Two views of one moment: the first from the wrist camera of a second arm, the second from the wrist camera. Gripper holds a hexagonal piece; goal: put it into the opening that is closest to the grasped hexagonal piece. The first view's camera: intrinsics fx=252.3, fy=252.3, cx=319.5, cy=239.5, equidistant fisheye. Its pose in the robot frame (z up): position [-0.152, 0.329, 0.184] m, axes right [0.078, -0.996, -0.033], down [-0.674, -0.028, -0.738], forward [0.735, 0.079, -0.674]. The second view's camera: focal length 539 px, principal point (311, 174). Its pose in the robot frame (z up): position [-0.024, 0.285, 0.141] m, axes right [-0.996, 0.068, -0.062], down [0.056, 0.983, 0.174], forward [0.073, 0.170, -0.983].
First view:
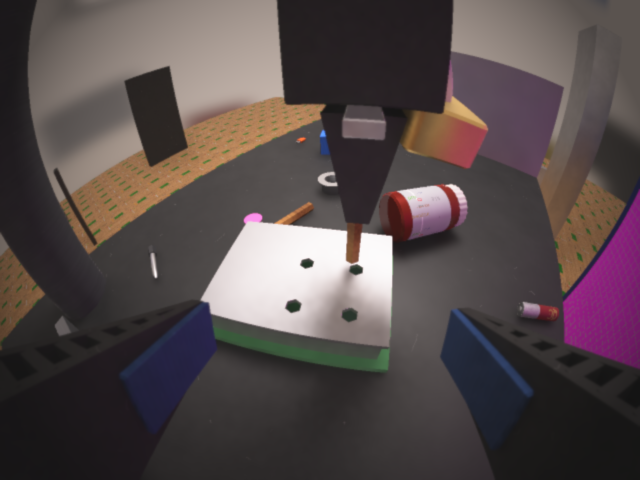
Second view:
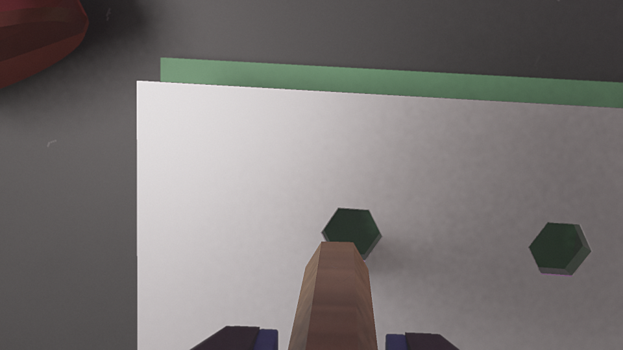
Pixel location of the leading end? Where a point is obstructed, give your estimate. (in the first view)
(352, 258)
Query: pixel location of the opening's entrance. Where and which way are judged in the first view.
(356, 269)
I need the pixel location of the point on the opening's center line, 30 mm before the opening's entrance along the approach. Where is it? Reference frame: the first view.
(359, 241)
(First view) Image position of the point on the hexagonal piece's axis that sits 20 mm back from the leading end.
(353, 239)
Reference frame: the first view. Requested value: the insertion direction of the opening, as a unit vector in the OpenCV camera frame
[0.03, 0.74, 0.67]
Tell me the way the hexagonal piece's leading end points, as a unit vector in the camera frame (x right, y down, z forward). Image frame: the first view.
[0.03, 0.74, 0.67]
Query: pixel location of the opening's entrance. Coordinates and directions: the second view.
(351, 234)
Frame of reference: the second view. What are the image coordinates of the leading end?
(336, 267)
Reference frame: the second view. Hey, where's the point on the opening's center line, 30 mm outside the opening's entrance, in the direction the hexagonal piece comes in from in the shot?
(354, 293)
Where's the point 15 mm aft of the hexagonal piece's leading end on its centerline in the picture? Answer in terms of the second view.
(335, 300)
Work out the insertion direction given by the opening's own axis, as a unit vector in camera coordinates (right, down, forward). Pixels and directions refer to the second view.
[0.06, -0.17, 0.98]
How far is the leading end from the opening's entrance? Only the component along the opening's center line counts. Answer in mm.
8.6 mm
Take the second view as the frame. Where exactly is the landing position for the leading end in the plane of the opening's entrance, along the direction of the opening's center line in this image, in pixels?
(337, 252)
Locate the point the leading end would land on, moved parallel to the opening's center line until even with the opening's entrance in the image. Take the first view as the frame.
(351, 266)
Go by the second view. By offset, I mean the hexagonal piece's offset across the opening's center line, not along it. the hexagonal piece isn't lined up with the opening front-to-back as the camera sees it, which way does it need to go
forward, toward the camera
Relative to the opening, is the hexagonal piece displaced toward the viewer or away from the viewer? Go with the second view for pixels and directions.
Away from the viewer
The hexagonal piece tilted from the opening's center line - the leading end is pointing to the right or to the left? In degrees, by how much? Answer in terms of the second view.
0°
